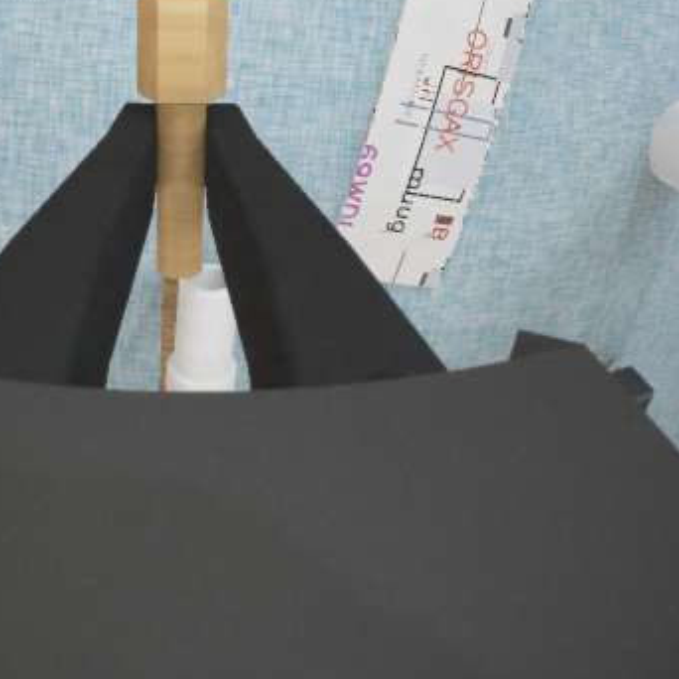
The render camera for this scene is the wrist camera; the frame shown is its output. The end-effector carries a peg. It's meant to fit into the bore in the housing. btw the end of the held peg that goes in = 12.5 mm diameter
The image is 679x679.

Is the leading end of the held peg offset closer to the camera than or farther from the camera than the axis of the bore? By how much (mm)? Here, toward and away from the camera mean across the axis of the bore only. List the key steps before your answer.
Tip at [179, 267], bore at [210, 278]
Gap along the axis ≈ 5.7 mm
Pushed straight in, it lands at [178, 284]
Its miss has a component of 8.8 px closer to the camera
Scale that way ≈ 1.8 px/mm
Offset = 8.8 / 1.8 = 4.9 mm
So: closer, 4.9 mm

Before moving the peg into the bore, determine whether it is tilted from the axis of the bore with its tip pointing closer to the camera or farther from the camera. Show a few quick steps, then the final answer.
Tip at [179, 267]
50 mm back along its center line: [181, 92]
If it were straight, that would be at [190, 91]
The difference has a component of 1.3 px closer to the camera
At about 0.93 px/mm, that's 1.3 / 0.93 = 1.4 mm
Its tail end leans asin(1.4 / 50) = 2° that way, so its tip points farther from the camera
So: farther

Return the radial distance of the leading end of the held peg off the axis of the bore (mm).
10.0 mm
